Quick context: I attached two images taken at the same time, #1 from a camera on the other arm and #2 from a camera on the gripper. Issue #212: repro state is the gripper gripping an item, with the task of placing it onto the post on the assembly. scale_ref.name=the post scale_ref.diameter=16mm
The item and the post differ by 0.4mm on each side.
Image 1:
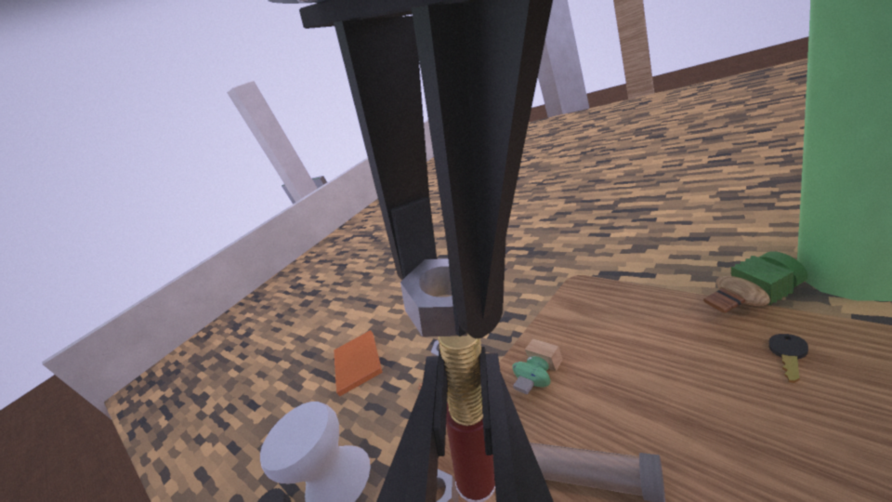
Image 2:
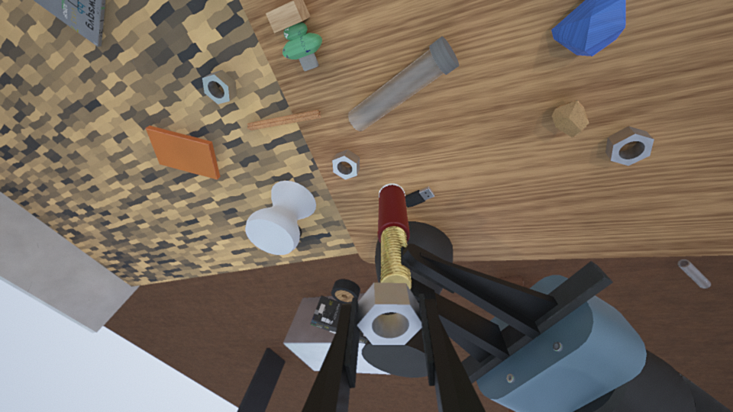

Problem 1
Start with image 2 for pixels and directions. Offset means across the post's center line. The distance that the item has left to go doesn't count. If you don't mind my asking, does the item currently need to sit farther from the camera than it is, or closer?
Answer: closer
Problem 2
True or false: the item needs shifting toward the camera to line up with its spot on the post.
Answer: True
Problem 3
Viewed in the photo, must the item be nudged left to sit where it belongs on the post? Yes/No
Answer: No
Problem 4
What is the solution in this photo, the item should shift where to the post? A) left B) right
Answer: B
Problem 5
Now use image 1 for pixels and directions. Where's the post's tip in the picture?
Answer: (458, 333)
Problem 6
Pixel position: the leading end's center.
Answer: (445, 310)
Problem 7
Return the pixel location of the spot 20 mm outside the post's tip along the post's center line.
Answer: (453, 289)
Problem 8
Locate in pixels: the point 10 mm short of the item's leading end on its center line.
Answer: (444, 288)
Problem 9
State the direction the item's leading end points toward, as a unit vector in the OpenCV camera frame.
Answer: [0.06, 0.82, 0.57]
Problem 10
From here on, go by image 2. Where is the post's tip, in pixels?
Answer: (396, 286)
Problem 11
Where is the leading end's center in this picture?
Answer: (388, 302)
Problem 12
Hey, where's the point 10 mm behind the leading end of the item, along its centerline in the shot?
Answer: (389, 319)
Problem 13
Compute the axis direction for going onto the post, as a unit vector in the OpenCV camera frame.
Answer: [0.04, -0.48, 0.88]
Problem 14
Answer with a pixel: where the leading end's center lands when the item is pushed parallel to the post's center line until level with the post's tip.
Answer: (387, 289)
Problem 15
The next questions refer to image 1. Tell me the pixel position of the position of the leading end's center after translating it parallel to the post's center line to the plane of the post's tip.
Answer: (448, 329)
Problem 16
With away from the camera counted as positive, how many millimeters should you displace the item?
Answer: -2.7 mm
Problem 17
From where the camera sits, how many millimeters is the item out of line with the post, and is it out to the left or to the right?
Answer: 3.6 mm, to the left
